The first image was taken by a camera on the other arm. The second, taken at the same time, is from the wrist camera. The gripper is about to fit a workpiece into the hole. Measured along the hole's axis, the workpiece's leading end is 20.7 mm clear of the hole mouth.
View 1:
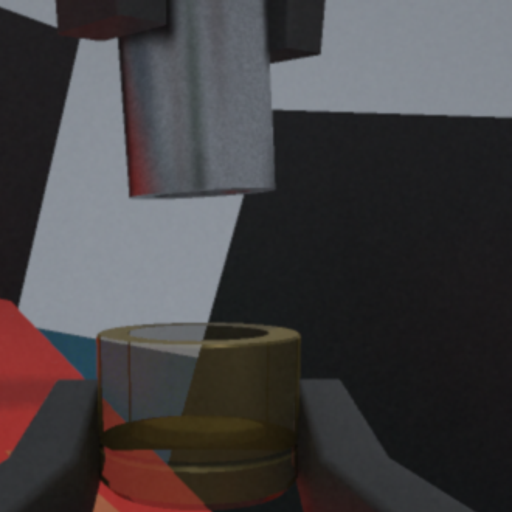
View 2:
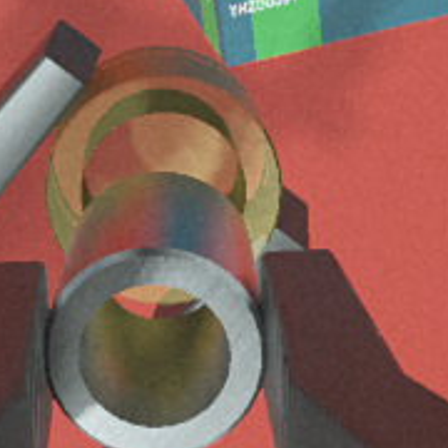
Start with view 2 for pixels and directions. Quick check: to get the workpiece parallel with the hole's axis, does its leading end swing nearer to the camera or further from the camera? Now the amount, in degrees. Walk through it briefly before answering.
If it were straight, the workpiece would be seen about 19° from end-on
It's seen about 17° from end-on
Its tail end leans 19 - 17 = 2° nearer to the camera, so its leading end points further from the camera
Final answer: 2° nearer
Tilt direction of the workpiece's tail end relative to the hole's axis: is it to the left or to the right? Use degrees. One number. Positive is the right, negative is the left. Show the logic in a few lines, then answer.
Leading end at x=161, y=260
30 mm back along its center line: x=154, y=353
If it were straight, that would be at x=169, y=363
The difference has a component of 13.9 px to the left
At about 10.43 px/mm, that's 13.9 / 10.43 = 1.3 mm
Its tail end leans asin(1.3 / 30) = 2° that way, so its leading end points to the right
Final answer: -2
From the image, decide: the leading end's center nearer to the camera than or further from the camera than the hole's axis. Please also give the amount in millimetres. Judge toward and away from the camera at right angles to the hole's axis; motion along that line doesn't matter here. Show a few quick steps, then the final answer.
View 2: leading end at x=161, y=260, hole at x=163, y=194
View 1: leading end at x=202, y=193, hole at x=198, y=332
Let g be the gap along the axis, d the offset away from view 2's camera, and s the offset to the right in view 2
s ≈ -1.1 mm
In view 2 it looks 7.7 mm out along the axis: 0.28 g + 0.96 d + 0.01 s = 7.7
In view 1 it looks 20.4 mm out along the axis: 0.99 g - 0.08 d + 0.07 s = 20.4
Solving: g = 20.8 mm, d = 2.0 mm
Final answer: 2.0 mm further
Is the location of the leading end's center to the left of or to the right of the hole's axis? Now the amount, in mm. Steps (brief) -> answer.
Leading end at x=161, y=260, hole at x=163, y=194
Gap along the axis ≈ 20.7 mm
Pushed straight in, it lands at x=156, y=209
Its miss has a component of 8.2 px to the left
Scale that way ≈ 7.58 px/mm
Offset = 8.2 / 7.58 = 1.1 mm
Final answer: 1.1 mm left
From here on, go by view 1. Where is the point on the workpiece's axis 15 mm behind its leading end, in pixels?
x=195, y=87
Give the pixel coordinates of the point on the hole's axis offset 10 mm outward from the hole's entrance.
x=198, y=267
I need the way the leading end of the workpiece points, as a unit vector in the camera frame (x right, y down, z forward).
[0.06, 0.98, 0.18]
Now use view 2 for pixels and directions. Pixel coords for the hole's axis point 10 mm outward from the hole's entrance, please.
x=166, y=216
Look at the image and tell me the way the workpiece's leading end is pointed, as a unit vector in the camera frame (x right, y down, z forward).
[0.03, -0.31, 0.95]
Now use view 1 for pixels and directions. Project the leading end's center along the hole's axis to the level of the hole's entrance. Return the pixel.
x=202, y=333
